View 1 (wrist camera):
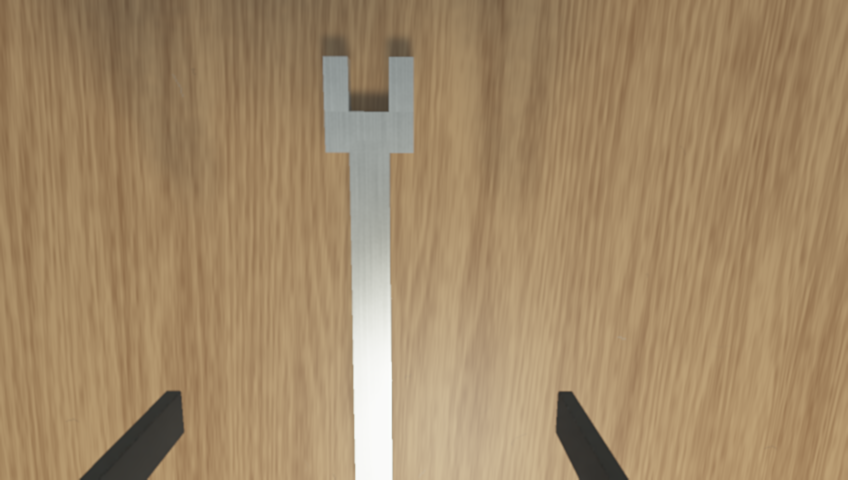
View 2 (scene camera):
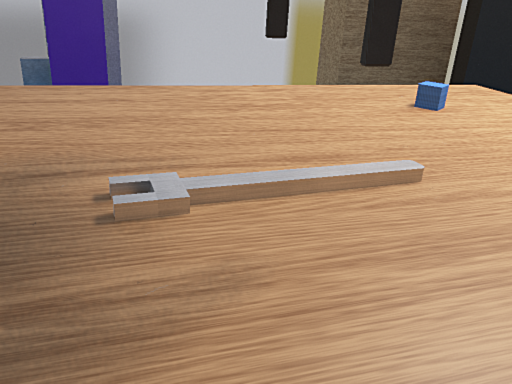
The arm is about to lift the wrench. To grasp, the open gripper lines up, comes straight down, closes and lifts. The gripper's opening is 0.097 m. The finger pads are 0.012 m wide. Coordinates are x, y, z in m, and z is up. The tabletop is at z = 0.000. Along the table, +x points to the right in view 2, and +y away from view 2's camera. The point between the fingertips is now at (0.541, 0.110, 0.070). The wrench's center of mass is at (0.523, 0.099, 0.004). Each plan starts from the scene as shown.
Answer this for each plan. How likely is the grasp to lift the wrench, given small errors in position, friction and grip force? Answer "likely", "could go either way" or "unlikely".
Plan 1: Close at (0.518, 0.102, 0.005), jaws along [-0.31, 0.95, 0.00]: likely
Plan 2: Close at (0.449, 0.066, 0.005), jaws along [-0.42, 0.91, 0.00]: could go either way
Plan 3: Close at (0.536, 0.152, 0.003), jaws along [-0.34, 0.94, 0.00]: unlikely
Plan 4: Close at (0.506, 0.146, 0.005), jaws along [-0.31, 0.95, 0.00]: unlikely
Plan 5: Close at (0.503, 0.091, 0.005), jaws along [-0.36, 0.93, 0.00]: likely
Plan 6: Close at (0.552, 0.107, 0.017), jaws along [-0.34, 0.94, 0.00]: unlikely
